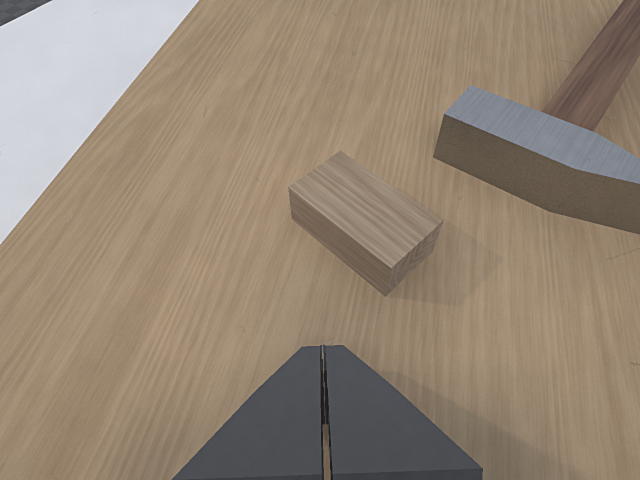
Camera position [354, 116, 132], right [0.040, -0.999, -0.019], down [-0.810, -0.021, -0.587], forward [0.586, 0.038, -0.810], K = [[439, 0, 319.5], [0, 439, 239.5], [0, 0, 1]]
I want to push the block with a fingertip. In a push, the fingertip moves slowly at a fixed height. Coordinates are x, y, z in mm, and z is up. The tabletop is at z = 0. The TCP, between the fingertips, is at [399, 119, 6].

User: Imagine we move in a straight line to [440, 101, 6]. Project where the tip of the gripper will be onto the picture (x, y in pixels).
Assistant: [380, 252]

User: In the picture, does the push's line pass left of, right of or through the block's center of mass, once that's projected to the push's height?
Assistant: Right of it

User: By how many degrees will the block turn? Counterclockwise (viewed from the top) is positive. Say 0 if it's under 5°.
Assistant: 27

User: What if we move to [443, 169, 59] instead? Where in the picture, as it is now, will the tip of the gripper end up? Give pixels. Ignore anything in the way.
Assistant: [134, 123]

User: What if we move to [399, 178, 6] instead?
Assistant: [127, 363]

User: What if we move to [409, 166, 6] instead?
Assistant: [174, 331]

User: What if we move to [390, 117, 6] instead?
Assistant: [332, 398]
